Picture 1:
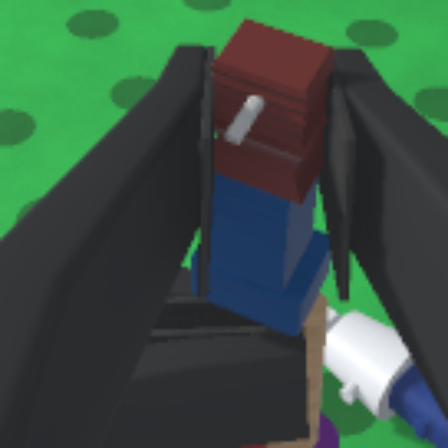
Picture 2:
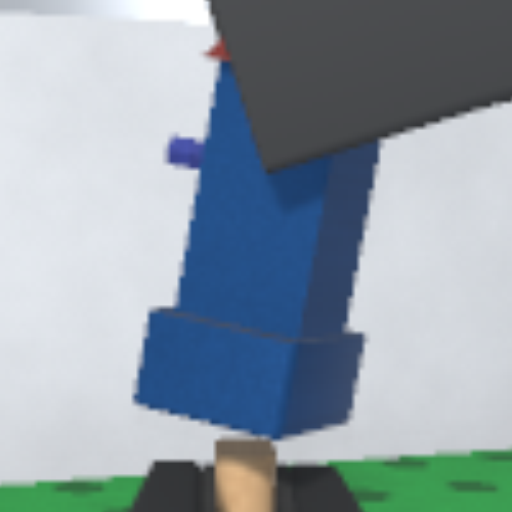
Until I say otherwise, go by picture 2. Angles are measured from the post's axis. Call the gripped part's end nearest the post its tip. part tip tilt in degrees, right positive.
-9

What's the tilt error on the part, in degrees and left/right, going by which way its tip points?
9° left

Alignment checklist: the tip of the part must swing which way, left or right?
right

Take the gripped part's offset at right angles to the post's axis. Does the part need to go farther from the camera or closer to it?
Farther from the camera, by 6.3 mm.
